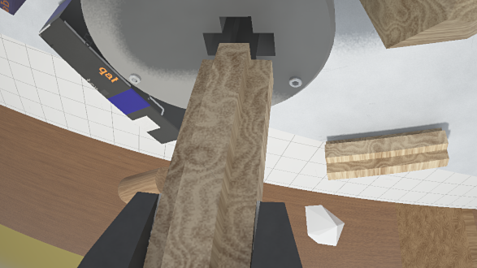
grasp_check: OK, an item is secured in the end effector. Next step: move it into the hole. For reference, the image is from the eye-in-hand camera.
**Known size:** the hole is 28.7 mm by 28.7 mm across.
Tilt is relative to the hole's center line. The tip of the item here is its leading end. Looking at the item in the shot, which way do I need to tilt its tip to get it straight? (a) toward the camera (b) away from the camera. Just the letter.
a
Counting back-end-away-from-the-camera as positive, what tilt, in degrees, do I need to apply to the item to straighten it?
4 degrees
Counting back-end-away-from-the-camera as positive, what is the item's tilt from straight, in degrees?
-4 degrees
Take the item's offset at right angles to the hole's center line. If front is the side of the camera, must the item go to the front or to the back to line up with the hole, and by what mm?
To the front, 6.2 mm.
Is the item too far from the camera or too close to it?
Too far from the camera, by 6.2 mm.
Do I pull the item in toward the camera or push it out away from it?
Pull it in toward the camera, 6.2 mm.
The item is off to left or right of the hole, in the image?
Right
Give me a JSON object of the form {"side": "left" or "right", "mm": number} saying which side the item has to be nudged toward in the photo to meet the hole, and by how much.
{"side": "left", "mm": 1.6}
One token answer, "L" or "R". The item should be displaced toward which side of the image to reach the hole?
L
